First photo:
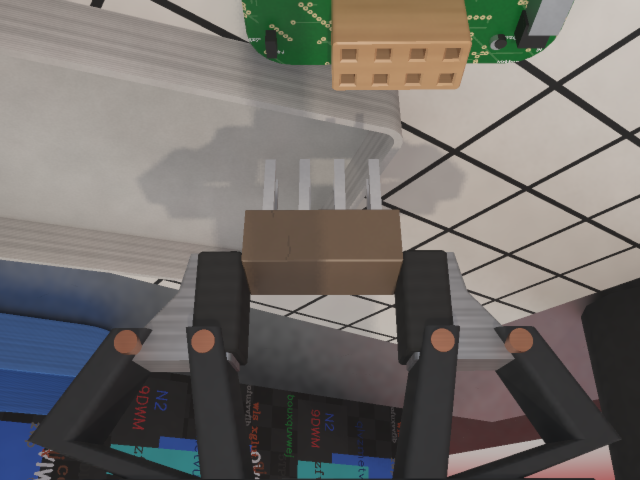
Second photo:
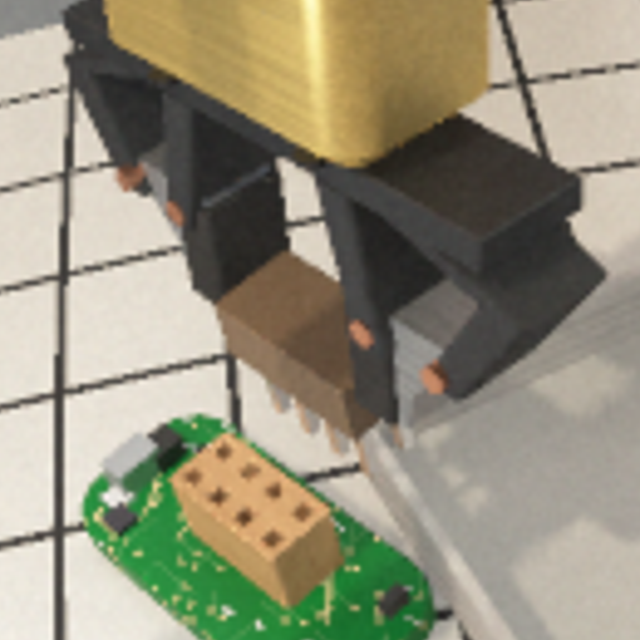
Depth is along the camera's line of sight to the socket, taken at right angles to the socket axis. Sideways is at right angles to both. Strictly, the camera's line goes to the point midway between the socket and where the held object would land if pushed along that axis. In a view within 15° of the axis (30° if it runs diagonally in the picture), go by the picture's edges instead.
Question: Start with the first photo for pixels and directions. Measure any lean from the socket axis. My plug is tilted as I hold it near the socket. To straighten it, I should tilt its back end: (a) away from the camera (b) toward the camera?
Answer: a
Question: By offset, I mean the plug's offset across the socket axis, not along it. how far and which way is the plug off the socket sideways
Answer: 19.5 mm left
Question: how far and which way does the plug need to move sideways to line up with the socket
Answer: 19.5 mm right
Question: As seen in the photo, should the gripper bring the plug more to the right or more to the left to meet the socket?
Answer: It should bring it more to the right.
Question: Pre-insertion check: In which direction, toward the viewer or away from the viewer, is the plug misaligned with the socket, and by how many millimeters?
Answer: Away from the viewer, 11.6 mm
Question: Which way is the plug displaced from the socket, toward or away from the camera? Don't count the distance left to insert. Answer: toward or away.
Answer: away
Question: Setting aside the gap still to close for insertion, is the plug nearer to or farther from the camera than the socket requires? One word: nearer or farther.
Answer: farther
